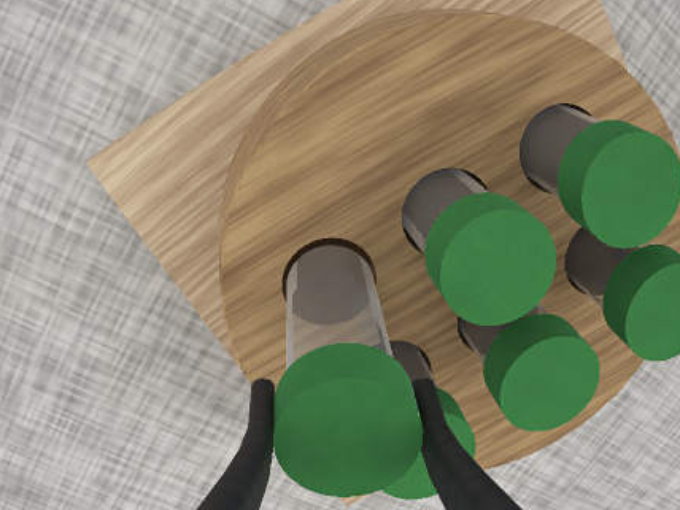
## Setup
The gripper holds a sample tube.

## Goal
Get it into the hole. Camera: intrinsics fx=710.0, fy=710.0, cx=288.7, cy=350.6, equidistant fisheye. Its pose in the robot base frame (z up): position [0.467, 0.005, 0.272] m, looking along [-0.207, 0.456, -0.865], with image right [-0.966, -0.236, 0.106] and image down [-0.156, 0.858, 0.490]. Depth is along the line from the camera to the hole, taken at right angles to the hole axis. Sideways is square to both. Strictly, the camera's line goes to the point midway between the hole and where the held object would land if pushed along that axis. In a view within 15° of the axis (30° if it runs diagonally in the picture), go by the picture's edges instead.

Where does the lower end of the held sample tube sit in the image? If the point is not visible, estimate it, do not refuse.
(330, 284)

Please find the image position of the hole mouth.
(329, 282)

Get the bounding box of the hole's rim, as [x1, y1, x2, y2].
[282, 237, 376, 325]

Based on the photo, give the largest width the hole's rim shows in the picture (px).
96 px

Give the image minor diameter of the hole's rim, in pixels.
86 px

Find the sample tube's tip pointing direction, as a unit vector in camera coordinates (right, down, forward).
[0.00, -0.51, 0.86]

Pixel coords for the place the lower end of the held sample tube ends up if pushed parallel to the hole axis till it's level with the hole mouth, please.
(329, 282)

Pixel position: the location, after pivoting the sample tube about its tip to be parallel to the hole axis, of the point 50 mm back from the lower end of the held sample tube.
(362, 367)

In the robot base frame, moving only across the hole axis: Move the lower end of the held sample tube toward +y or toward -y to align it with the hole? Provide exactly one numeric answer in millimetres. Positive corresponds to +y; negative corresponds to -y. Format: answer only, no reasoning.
0.0

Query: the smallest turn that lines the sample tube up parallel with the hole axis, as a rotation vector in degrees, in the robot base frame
[2, -6, 0]

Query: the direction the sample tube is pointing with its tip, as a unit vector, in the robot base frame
[-0.10, -0.04, -0.99]

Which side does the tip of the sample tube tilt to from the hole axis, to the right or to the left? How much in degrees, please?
right, 6°
